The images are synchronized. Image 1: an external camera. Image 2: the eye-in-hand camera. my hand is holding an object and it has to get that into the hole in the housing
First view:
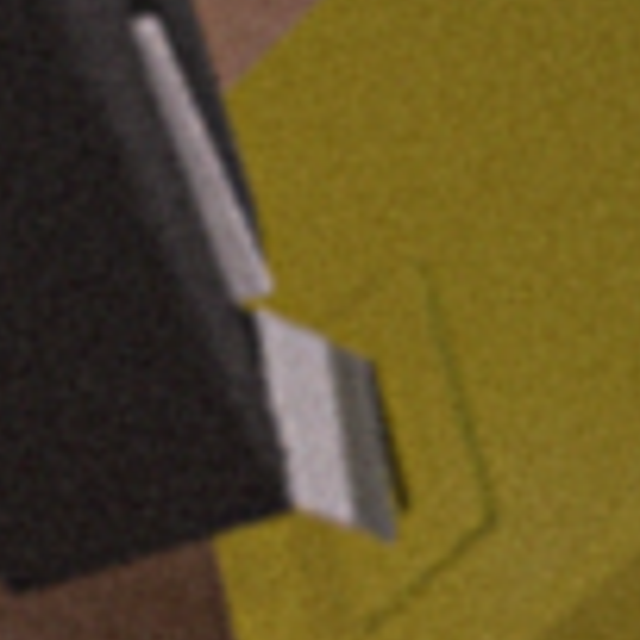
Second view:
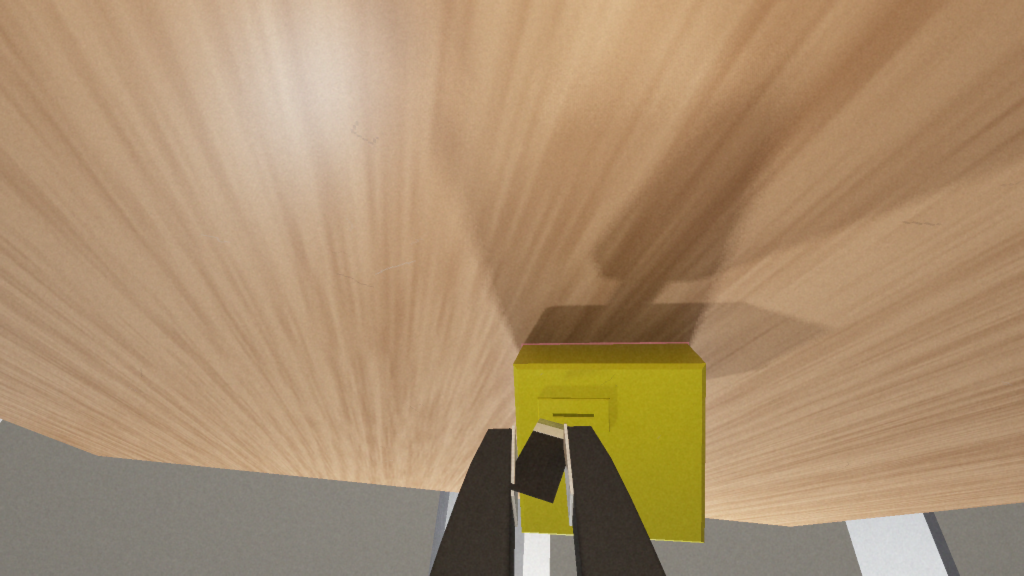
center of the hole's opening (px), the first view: (382, 435)
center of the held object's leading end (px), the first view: (379, 452)
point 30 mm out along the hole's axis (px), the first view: (37, 242)
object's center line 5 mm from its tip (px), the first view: (325, 428)
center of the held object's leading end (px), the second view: (558, 423)
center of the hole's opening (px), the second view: (573, 415)
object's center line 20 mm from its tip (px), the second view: (546, 450)
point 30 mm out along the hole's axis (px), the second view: (571, 457)
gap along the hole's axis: 3.3 mm
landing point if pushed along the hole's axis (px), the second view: (559, 420)
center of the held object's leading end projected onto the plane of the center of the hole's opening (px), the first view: (415, 472)
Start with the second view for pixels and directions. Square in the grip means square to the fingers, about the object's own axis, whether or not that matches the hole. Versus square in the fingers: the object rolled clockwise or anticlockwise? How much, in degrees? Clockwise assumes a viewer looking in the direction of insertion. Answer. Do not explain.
clockwise, 12°
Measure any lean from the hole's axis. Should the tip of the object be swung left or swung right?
It should be swung left.
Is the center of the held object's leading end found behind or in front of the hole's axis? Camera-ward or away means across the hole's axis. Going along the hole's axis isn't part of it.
behind
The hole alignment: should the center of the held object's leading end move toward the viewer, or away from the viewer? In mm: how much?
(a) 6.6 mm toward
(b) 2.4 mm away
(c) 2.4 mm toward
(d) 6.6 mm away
c
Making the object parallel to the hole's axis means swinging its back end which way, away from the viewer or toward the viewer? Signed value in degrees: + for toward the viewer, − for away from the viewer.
1
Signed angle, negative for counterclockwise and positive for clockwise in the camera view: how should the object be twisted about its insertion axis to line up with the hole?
-12°
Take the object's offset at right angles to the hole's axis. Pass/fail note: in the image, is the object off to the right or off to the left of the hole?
Off to the left
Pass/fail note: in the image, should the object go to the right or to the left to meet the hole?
To the right
